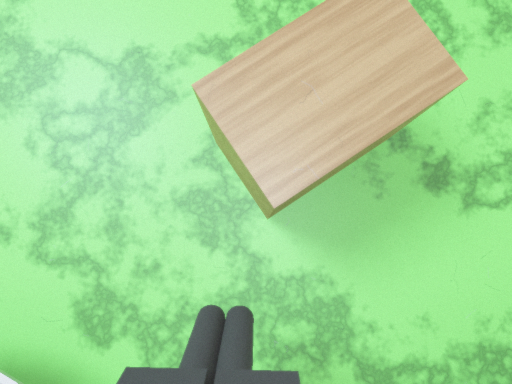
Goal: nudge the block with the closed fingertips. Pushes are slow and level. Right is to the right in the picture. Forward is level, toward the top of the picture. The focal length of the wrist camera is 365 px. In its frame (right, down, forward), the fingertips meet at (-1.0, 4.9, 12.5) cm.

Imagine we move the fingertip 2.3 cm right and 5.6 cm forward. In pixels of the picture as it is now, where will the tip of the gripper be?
(291, 174)

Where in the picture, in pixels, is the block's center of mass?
(312, 118)

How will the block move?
It slides along with almost no turn.
